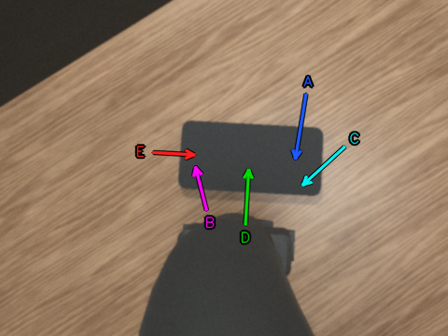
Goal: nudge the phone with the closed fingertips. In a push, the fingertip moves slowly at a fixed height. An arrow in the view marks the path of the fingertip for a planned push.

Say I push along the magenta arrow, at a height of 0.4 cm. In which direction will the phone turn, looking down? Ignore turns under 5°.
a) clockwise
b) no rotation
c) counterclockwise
a
